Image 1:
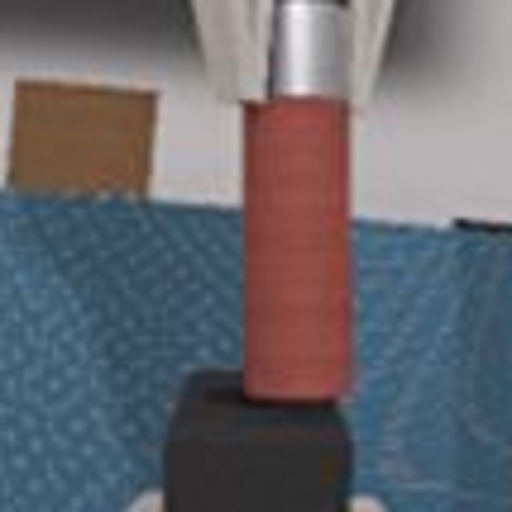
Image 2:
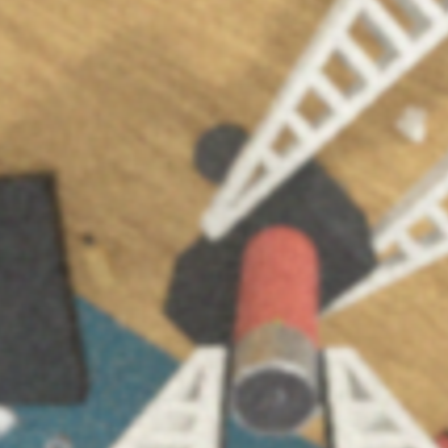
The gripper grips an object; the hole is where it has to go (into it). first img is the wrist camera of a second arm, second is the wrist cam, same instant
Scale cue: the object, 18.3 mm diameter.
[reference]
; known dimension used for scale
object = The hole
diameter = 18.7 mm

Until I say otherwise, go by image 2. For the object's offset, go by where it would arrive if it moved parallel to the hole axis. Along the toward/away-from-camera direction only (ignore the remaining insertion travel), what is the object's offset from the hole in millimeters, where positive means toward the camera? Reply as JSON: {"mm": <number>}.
{"mm": 10.7}
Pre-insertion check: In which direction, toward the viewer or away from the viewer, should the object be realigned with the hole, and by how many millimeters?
Away from the viewer, 10.7 mm
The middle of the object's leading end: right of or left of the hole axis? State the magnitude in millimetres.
right, 1.4 mm
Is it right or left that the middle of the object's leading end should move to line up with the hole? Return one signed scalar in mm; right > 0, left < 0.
-1.4
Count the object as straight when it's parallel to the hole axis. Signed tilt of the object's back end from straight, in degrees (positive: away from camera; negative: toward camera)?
+3°
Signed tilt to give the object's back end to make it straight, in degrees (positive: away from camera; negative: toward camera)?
-3°
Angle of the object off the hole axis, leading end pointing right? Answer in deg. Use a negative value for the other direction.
1
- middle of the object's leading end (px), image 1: (299, 393)
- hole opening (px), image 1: (257, 396)
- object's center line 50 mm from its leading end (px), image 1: (296, 97)
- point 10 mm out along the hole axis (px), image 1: (257, 340)
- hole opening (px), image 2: (274, 292)
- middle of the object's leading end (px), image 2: (280, 259)
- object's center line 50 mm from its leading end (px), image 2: (275, 362)
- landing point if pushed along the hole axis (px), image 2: (280, 255)
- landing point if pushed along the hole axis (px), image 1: (299, 406)
